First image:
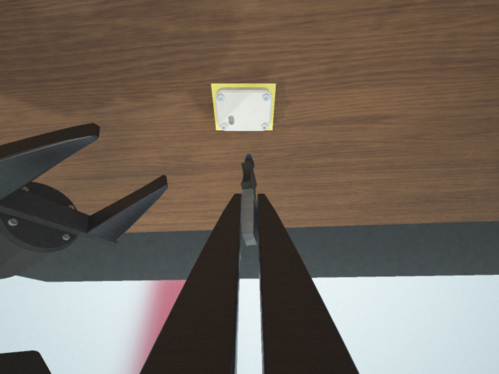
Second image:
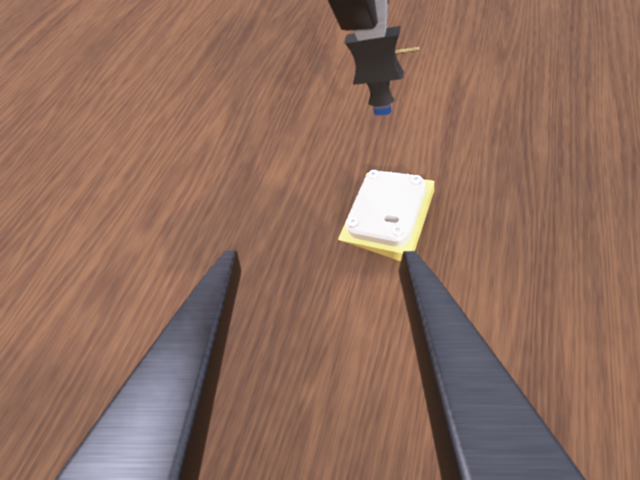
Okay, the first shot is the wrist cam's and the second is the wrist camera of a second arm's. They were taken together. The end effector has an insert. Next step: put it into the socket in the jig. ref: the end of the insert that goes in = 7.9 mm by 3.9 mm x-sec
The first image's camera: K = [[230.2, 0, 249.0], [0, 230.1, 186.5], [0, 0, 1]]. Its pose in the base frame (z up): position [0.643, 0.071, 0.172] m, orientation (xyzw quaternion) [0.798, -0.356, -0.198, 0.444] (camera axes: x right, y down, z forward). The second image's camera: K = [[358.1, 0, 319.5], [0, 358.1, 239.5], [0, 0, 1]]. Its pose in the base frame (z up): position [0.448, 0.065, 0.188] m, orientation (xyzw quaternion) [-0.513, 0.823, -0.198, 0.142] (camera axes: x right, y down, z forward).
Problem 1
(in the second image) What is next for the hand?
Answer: Turn the insert 12° clockwise, as seen from its tail end. Move the insert 4.0 mm left and 15.7 mm towards the camera. Then guide it straight in.
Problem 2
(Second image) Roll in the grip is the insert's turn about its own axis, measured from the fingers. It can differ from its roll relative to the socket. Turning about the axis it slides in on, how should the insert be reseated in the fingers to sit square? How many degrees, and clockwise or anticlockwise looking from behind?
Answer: 12 degrees clockwise
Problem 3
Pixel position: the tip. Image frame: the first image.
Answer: (249, 158)
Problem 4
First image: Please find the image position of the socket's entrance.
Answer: (231, 120)
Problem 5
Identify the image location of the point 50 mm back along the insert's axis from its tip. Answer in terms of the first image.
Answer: (249, 215)
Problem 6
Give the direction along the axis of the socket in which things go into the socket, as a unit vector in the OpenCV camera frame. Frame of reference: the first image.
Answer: [0.00, -0.69, 0.72]
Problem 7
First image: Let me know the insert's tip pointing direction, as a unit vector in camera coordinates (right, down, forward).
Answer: [0.00, -0.69, 0.72]
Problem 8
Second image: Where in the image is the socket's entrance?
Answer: (391, 219)
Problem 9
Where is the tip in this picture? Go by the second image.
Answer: (382, 112)
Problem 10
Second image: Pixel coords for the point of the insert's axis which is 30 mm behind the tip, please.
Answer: (373, 48)
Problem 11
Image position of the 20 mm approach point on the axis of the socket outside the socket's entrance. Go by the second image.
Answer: (387, 196)
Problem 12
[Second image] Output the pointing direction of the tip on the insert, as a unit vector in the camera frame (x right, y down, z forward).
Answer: [0.26, 0.54, 0.80]
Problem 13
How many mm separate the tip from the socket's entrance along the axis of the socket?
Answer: 59.5 mm
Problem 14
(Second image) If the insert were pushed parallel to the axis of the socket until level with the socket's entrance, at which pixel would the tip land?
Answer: (395, 196)
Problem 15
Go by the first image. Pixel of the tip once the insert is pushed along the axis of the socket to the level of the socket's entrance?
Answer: (249, 117)
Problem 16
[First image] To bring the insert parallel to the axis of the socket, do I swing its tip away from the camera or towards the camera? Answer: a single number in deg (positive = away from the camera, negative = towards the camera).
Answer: 0
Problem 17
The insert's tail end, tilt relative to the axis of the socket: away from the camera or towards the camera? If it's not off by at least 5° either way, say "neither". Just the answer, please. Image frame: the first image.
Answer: neither
